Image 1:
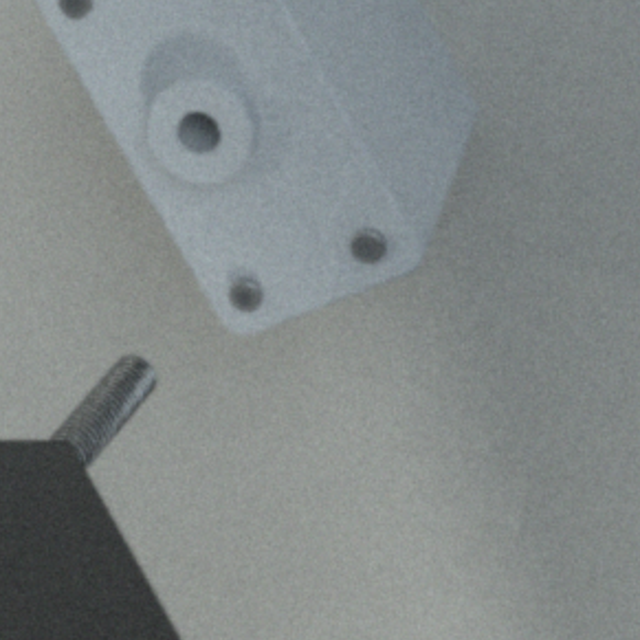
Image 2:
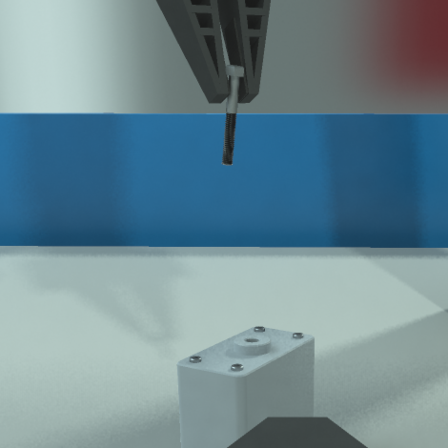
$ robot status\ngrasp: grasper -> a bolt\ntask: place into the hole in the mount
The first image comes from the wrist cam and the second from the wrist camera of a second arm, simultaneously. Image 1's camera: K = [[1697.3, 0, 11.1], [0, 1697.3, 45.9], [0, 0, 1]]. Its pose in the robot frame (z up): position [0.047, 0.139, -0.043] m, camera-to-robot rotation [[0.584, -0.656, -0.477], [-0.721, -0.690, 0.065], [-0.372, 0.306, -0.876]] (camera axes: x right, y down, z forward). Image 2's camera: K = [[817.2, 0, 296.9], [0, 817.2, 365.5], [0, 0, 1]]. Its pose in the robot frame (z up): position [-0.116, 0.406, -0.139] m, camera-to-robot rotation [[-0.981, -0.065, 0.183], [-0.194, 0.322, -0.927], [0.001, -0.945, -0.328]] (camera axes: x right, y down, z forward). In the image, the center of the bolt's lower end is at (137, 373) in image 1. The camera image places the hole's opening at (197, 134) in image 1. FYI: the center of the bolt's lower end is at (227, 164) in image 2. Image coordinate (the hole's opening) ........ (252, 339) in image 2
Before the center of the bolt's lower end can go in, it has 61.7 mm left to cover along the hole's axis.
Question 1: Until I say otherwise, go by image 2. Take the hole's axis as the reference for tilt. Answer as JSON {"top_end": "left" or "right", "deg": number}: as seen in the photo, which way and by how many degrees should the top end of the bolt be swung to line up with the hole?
{"top_end": "left", "deg": 6}
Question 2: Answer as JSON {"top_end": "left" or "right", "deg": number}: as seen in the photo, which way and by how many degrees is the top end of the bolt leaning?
{"top_end": "right", "deg": 6}
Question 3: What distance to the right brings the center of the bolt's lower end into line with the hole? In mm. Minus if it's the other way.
7.7
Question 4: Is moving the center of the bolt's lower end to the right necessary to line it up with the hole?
yes
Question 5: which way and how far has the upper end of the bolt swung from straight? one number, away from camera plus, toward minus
-5°
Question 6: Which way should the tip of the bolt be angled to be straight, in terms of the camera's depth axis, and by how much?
Toward the camera, 5°
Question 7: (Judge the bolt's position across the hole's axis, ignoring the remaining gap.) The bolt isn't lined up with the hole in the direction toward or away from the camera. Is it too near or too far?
Too far
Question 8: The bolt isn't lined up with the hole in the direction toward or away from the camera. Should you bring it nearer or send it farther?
Nearer
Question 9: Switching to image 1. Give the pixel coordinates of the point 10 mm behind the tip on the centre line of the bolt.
(84, 434)
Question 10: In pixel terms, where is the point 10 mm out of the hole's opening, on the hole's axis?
(173, 164)
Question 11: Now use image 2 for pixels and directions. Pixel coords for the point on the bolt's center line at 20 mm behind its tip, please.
(232, 105)
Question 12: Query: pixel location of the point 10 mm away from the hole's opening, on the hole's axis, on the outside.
(252, 313)
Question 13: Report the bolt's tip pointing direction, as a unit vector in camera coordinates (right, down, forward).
[-0.12, 0.91, 0.40]
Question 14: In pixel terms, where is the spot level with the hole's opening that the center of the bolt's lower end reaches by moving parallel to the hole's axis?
(231, 332)
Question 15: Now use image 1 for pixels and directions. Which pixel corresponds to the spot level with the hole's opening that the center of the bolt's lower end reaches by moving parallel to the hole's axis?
(298, 124)
